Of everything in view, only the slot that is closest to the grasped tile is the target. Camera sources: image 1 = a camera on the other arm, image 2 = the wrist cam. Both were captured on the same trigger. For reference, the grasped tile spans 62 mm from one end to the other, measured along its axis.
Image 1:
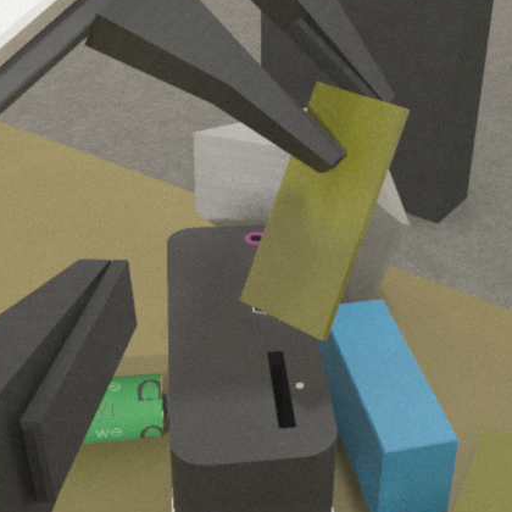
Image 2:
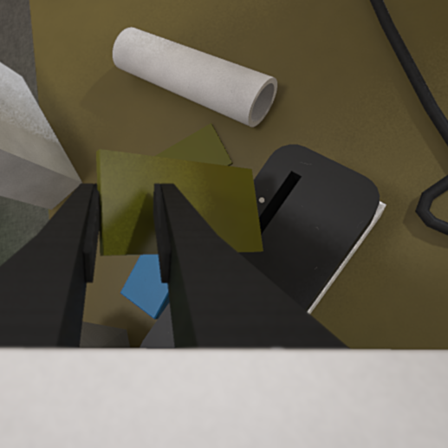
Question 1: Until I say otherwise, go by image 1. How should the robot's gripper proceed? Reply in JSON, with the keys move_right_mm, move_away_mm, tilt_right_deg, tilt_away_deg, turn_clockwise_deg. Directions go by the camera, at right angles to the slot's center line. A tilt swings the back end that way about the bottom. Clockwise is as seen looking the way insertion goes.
{"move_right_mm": 0.2, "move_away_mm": -5.4, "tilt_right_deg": -18, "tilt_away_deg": -26, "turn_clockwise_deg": 39}
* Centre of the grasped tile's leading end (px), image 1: (281, 320)
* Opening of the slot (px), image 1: (281, 387)
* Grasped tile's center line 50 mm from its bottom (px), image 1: (346, 138)
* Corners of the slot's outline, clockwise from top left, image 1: (266, 351), (283, 350), (296, 427), (278, 428)
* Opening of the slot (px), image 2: (273, 207)
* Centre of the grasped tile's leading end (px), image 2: (255, 209)
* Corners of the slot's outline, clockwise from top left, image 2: (291, 170), (302, 176), (255, 243), (245, 236)
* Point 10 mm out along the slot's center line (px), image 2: (269, 202)
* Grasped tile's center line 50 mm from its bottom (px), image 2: (135, 203)
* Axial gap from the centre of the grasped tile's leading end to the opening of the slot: 18.1 mm
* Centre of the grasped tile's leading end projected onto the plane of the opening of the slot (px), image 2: (264, 217)
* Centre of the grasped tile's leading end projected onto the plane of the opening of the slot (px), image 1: (280, 374)
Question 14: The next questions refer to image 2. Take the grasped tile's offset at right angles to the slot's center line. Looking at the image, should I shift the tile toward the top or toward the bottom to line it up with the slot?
Shift it toward the top of the image.
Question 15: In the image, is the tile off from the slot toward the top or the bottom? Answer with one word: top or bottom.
bottom
